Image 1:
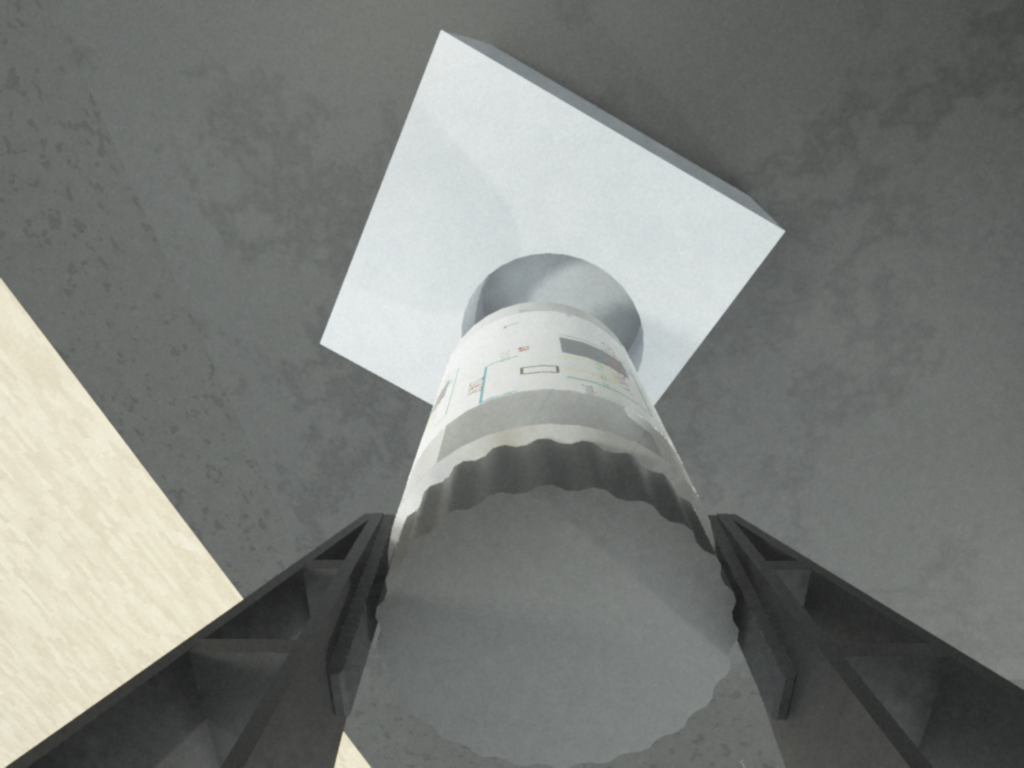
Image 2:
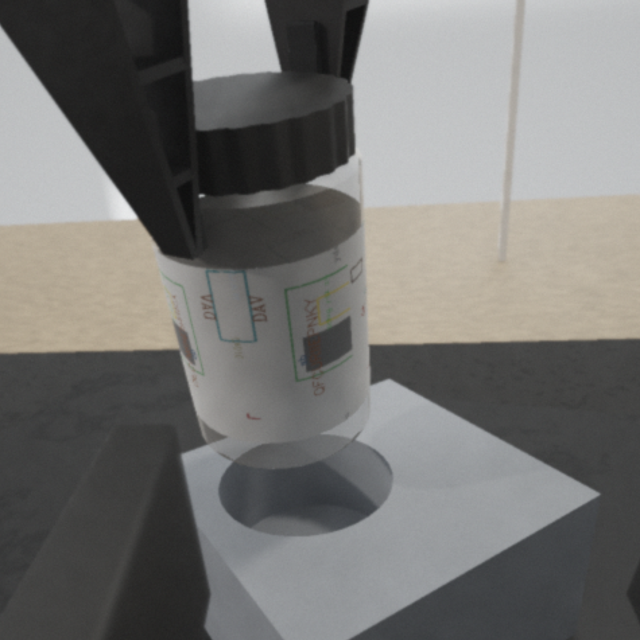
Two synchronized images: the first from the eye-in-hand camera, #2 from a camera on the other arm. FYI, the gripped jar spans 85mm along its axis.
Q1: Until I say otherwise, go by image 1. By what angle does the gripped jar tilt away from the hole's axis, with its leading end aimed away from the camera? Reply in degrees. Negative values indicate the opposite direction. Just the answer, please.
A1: 7
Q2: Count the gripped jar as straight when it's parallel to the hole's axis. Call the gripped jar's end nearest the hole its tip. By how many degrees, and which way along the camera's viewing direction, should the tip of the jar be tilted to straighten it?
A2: 7° toward the camera
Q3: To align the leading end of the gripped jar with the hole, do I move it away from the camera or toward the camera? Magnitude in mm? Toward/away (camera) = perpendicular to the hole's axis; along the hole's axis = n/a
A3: toward, 5 mm
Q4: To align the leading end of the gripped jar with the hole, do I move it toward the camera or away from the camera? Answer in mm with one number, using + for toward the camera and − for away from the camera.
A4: 5
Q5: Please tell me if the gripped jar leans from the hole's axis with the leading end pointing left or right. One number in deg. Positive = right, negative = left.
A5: -8
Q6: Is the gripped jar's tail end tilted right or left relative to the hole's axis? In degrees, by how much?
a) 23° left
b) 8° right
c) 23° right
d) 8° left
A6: b
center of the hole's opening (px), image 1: (550, 344)
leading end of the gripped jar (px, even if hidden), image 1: (538, 392)
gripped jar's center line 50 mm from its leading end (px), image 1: (545, 495)
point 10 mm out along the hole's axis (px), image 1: (545, 357)
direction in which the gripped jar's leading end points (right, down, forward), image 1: [0.02, -0.36, 0.93]
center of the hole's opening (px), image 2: (305, 479)
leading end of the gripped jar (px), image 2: (285, 413)
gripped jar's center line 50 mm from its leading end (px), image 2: (262, 254)
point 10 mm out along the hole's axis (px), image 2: (303, 451)
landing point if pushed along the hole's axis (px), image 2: (292, 474)
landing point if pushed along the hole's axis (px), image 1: (549, 359)
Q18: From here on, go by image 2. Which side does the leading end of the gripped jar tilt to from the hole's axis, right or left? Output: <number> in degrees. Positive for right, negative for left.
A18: 2
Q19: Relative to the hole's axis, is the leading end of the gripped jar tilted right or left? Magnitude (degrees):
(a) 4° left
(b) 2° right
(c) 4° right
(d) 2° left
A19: b
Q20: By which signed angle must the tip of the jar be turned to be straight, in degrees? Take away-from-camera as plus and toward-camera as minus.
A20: -10°
